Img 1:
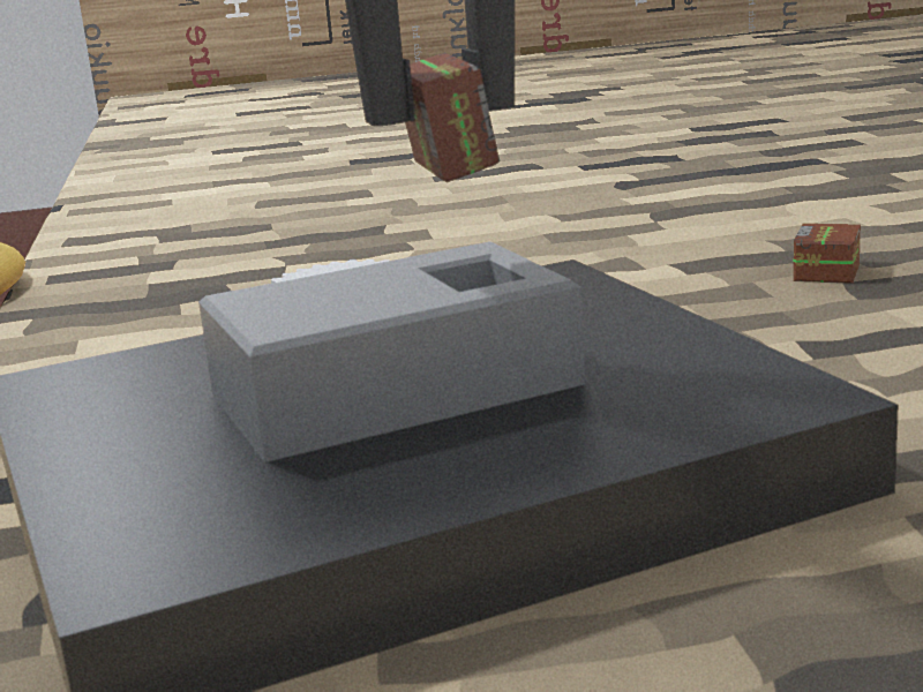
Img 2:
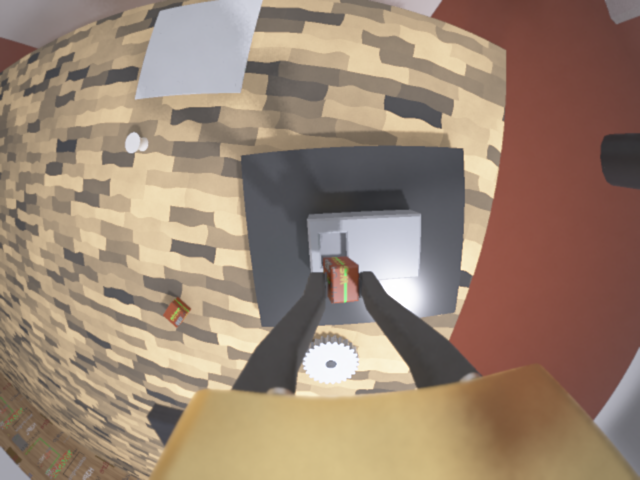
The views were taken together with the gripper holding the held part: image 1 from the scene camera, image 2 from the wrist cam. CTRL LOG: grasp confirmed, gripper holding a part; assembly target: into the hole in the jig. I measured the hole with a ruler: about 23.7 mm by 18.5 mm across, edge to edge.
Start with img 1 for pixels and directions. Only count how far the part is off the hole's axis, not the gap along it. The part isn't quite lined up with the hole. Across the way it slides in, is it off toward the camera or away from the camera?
away
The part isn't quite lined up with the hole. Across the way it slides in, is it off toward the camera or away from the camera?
away
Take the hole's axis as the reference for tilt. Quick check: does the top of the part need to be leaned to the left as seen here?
No.
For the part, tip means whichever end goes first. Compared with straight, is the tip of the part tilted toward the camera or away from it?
The tip is tilted 8° away from the camera.
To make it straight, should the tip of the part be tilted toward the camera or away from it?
The tip should be tilted 8° toward the camera.
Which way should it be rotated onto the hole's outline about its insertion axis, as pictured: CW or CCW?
CCW
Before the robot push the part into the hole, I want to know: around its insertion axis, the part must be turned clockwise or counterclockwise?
Counterclockwise
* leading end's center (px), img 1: [457, 164]
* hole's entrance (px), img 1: [476, 272]
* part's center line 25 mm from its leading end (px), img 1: [434, 67]
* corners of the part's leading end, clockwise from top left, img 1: [420, 164], [467, 147], [495, 165], [447, 182]
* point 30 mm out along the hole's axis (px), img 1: [467, 152]
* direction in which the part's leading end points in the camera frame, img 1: [0.22, 0.86, 0.46]
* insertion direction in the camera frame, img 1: [0.08, 0.94, 0.33]
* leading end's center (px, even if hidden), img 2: [334, 272]
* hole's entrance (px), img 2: [333, 250]
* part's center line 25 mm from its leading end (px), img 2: [345, 284]
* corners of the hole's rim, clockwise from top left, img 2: [319, 234], [346, 232], [347, 265], [321, 266]
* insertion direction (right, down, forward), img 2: [0.02, -0.23, 0.97]
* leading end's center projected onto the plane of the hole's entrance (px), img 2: [333, 260]
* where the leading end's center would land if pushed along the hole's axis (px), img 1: [465, 265]
